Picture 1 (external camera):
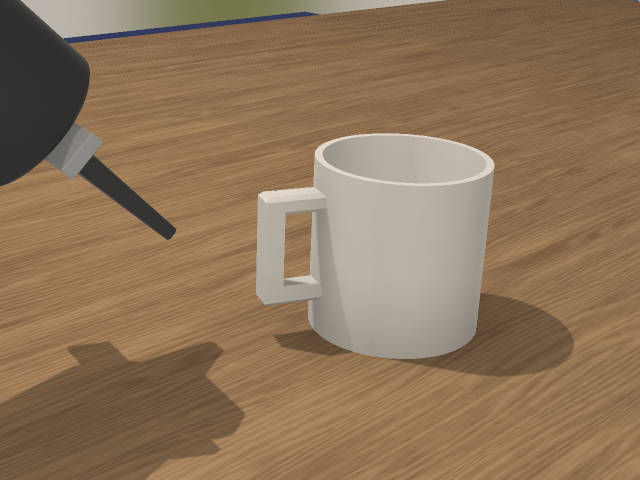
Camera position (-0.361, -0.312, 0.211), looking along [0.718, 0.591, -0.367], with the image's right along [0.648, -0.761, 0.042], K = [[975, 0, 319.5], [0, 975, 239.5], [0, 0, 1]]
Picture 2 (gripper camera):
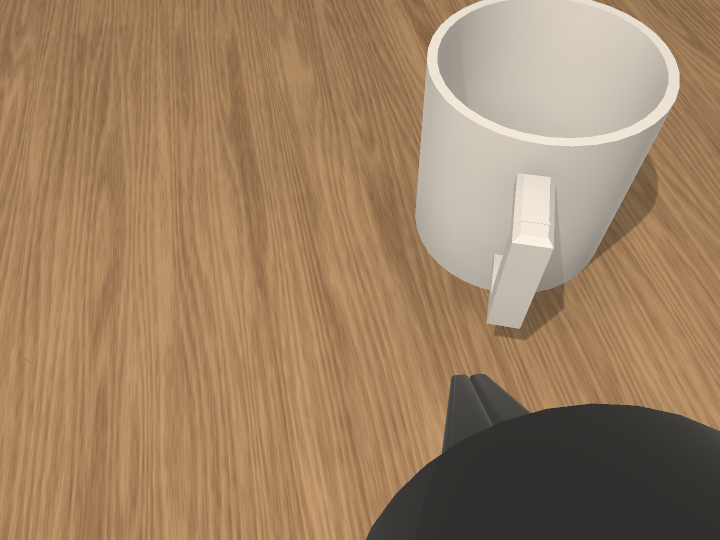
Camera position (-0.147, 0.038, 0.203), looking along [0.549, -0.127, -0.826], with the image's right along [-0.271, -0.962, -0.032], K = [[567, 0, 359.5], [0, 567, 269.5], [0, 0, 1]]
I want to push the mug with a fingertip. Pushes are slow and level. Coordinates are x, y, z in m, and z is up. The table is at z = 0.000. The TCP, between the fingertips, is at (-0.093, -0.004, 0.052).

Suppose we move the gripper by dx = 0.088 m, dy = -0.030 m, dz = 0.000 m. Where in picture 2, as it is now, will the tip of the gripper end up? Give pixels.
(455, 149)

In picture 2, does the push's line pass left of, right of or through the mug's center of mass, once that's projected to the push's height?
Left of it

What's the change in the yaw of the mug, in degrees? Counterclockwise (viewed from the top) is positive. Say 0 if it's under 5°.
-16
